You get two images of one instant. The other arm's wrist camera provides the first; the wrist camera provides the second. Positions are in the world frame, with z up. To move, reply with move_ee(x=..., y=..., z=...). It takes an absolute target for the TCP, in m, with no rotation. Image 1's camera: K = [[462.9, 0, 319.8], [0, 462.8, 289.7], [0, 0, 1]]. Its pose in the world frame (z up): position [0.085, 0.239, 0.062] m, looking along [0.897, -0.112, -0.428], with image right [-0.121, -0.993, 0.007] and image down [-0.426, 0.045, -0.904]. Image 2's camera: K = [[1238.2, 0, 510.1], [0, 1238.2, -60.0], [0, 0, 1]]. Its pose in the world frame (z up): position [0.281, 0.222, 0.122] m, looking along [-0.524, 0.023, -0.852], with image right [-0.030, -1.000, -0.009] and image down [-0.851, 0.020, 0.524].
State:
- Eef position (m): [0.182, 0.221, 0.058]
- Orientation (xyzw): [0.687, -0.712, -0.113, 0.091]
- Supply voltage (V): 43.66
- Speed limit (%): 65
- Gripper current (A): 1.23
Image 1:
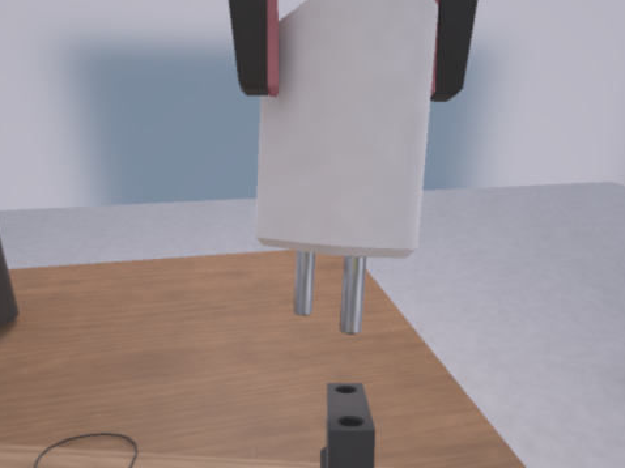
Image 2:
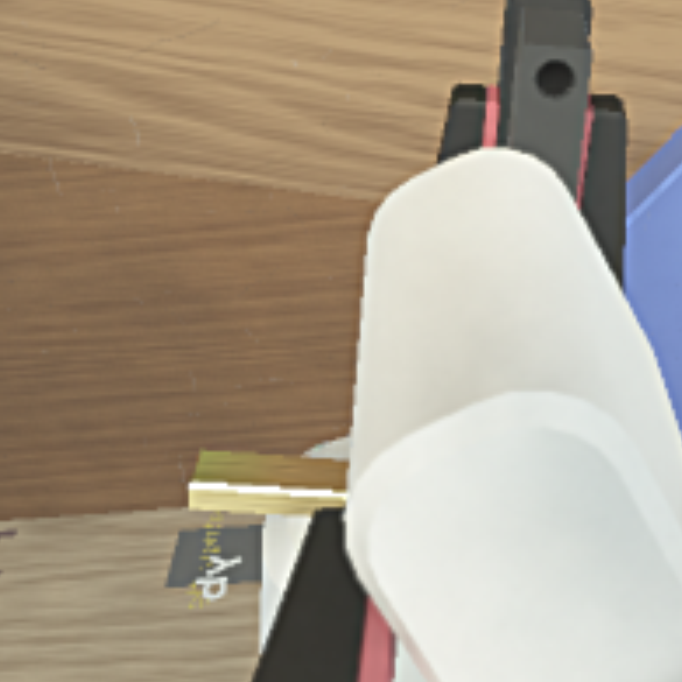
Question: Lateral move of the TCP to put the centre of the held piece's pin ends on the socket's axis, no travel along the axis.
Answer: move_ee(x=0.185, y=0.215, z=0.057)
